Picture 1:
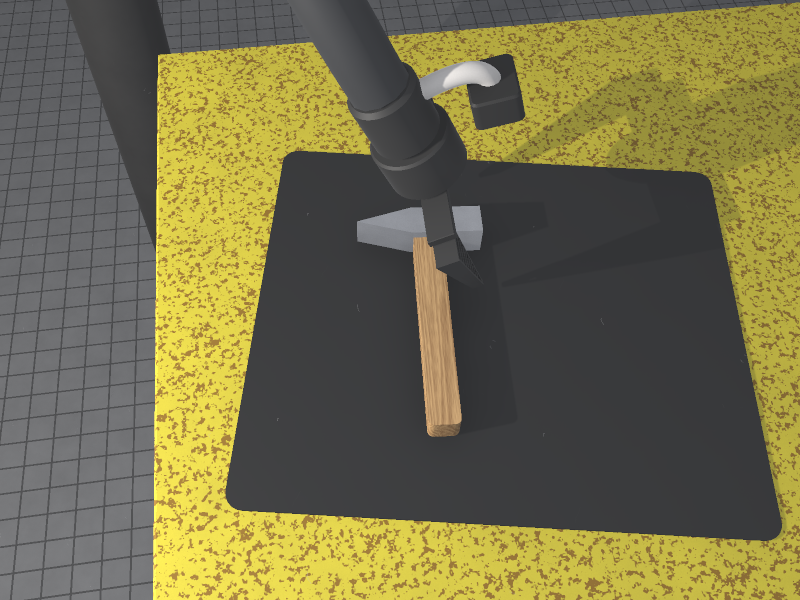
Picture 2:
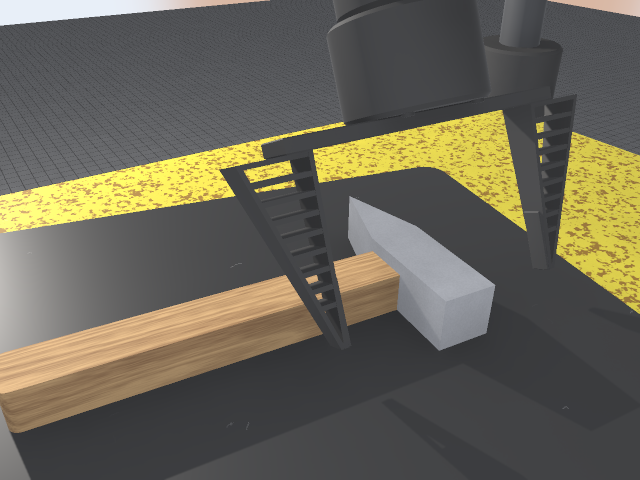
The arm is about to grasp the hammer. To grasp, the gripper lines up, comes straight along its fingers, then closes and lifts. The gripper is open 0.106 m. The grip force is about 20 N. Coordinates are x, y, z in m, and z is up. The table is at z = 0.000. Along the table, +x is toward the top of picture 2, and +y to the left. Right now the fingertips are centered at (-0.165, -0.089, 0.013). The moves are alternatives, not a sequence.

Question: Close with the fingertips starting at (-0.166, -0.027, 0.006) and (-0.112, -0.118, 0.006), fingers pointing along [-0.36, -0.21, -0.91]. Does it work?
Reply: No

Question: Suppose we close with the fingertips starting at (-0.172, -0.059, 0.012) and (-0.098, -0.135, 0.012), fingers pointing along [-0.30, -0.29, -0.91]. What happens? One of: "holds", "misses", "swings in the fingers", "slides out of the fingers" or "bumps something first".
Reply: holds

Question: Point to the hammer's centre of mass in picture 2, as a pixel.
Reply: (395, 276)

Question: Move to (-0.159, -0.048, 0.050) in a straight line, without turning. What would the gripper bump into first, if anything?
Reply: Nothing

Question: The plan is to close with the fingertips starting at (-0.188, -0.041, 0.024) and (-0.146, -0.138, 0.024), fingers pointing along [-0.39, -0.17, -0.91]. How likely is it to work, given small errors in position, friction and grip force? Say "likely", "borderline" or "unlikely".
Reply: likely

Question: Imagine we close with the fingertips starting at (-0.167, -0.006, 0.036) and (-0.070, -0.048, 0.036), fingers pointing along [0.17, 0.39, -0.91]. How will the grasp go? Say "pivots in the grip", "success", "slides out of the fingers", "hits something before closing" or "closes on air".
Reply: closes on air
